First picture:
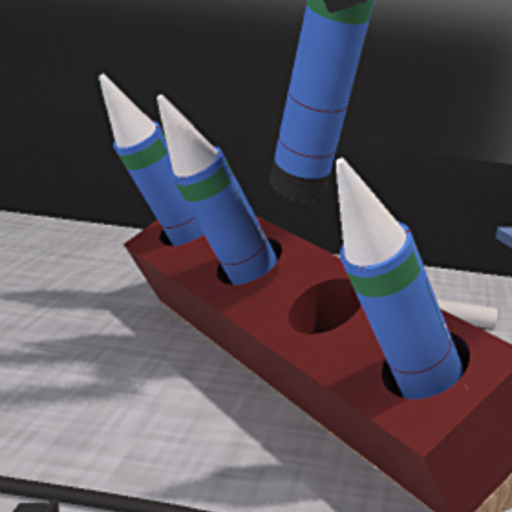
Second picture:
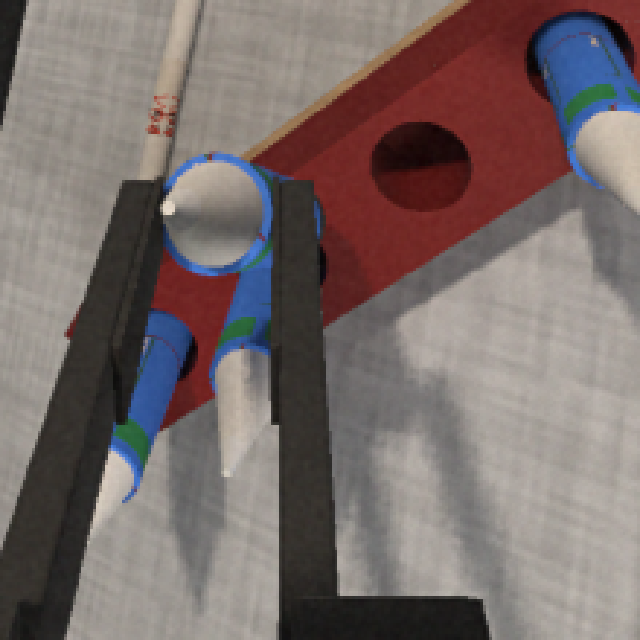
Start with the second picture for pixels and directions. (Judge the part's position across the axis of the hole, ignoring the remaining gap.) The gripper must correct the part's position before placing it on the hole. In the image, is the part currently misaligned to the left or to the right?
To the left

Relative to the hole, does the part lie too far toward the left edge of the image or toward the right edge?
It lies too far toward the left edge.

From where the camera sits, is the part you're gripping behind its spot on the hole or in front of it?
Behind

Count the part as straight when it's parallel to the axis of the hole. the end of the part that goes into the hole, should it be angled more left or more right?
left

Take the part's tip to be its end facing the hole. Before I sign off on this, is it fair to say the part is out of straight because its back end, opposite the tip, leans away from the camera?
No
